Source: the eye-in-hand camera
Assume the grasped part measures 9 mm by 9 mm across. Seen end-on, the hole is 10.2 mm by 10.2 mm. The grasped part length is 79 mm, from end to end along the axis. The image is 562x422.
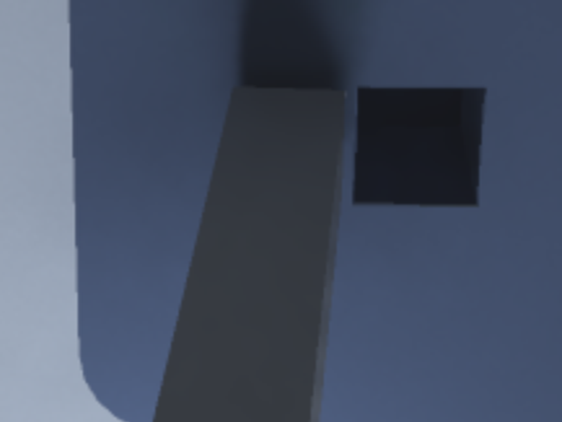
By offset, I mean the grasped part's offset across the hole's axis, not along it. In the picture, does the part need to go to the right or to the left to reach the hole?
It needs to go to the right.
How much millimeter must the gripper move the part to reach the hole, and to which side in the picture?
10.4 mm to the right
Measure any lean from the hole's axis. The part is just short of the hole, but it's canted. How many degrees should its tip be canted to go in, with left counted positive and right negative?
+4.0°
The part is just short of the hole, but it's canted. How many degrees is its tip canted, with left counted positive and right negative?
-4.0°
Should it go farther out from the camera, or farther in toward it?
Farther out from the camera, 2.7 mm.
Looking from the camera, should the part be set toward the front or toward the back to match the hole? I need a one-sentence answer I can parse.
It should be set toward the back.
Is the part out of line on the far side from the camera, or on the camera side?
On the camera side, 2.7 mm.
